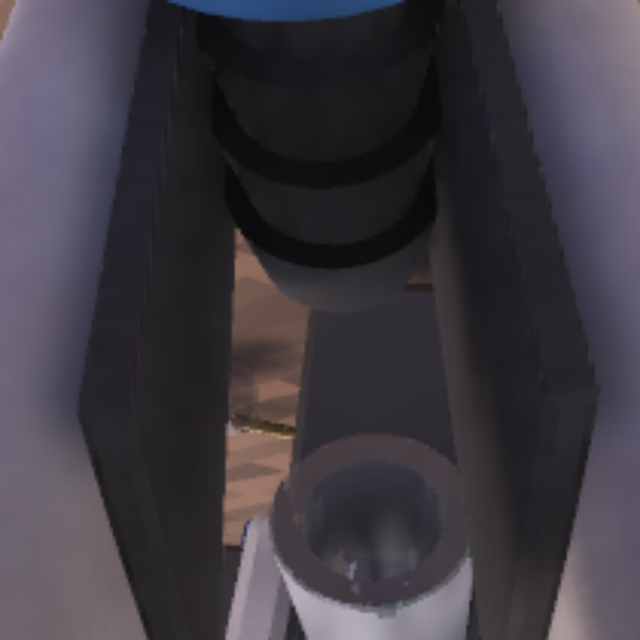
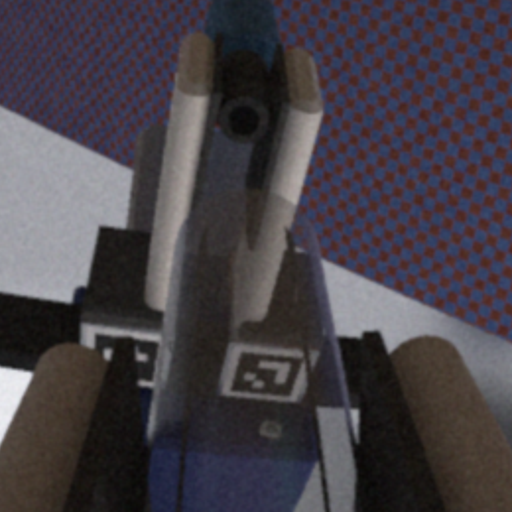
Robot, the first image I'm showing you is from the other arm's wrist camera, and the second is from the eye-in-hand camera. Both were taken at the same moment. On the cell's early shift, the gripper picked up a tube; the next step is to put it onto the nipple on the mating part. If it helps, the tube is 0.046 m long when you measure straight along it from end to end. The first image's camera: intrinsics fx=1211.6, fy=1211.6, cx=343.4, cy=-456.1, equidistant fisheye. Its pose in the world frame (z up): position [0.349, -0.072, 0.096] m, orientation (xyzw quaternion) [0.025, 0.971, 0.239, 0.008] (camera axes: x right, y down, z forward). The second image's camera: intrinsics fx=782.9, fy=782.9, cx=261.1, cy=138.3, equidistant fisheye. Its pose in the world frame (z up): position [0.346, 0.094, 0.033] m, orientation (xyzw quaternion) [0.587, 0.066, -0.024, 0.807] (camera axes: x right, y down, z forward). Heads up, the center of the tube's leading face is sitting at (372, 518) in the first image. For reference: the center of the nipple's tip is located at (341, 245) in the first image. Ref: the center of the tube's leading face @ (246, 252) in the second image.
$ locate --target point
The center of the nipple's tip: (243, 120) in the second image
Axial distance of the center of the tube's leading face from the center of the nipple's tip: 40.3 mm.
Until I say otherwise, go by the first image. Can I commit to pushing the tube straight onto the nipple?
Yes. It's lined up and straight, so guide it straight on.
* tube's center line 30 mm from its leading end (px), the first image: (385, 613)
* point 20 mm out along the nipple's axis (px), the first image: (360, 412)
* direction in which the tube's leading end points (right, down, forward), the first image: [-0.06, -0.91, -0.42]
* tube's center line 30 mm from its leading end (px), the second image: (251, 455)
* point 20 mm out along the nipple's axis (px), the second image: (244, 173)
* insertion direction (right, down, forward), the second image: [-0.03, -0.36, 0.93]
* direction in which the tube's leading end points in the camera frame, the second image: [-0.03, -0.36, 0.93]
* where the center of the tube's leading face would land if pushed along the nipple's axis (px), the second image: (243, 121)
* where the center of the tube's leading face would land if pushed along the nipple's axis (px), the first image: (341, 247)
